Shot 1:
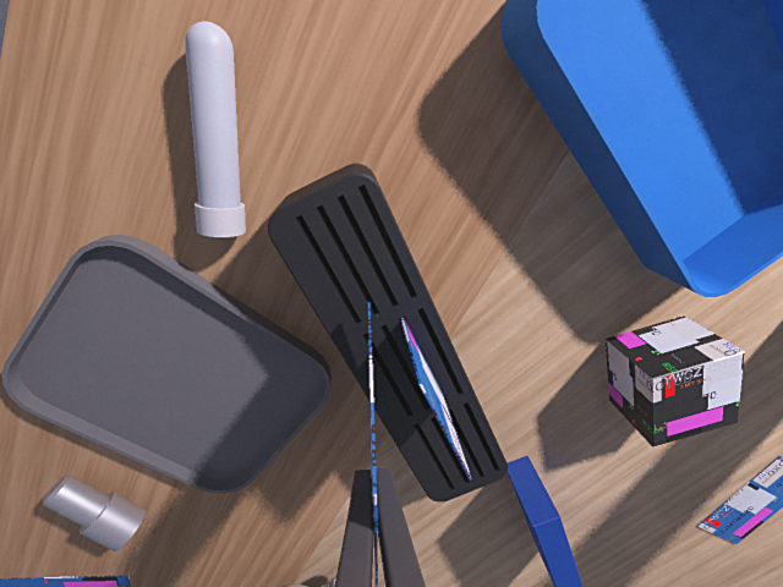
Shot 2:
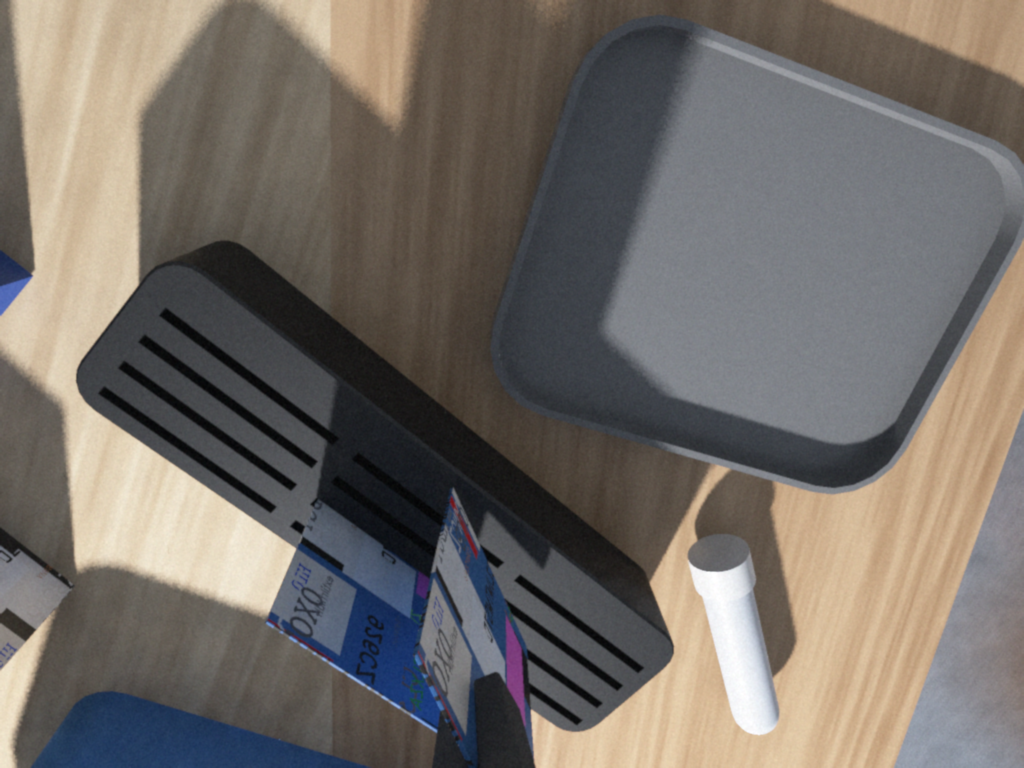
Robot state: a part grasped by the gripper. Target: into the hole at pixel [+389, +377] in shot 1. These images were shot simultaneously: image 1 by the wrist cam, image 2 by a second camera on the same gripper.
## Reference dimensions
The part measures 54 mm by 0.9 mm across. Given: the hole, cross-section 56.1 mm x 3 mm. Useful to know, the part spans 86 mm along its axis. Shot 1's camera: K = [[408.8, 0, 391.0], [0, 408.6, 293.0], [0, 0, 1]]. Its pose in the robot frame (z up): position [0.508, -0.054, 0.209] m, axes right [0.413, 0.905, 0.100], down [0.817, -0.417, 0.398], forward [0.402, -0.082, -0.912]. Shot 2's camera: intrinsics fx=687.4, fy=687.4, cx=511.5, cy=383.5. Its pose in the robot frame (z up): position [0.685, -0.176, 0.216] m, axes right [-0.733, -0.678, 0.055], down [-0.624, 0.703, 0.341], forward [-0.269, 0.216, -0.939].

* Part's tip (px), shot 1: (369, 349)
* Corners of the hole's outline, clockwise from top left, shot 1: (362, 335), (367, 332), (413, 414), (408, 417)
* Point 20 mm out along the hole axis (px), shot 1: (393, 402)
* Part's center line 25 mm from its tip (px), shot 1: (371, 390)
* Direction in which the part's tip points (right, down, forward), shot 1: [-0.06, -0.56, 0.83]
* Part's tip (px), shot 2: (489, 568)
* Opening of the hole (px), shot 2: (430, 512)
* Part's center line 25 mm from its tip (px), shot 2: (487, 610)
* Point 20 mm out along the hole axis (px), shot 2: (426, 551)
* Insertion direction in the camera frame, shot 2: [-0.05, -0.34, 0.94]
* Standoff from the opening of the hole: 7 mm
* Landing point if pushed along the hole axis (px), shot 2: (488, 555)
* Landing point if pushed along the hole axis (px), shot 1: (369, 342)
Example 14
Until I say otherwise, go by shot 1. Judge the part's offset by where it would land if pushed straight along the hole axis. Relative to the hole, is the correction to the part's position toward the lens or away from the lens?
Away from the lens
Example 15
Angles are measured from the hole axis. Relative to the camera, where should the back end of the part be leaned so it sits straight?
Toward the camera
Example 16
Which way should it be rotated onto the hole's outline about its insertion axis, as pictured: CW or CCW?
CCW
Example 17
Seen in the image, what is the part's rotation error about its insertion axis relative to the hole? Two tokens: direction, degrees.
clockwise 24
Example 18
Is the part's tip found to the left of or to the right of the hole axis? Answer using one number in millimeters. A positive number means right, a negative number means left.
-8
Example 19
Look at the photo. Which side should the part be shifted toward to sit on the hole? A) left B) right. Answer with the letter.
B
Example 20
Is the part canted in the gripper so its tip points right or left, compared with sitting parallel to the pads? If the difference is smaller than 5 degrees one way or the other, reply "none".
none
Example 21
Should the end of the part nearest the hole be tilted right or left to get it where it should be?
left
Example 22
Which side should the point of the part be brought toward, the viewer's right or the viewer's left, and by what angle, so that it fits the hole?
The viewer's left, 3°
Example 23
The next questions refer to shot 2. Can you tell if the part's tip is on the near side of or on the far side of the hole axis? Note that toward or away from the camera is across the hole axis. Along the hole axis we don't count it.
Far side
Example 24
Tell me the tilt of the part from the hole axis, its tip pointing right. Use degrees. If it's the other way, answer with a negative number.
3
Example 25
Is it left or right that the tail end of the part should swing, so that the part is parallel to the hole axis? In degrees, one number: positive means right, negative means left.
3
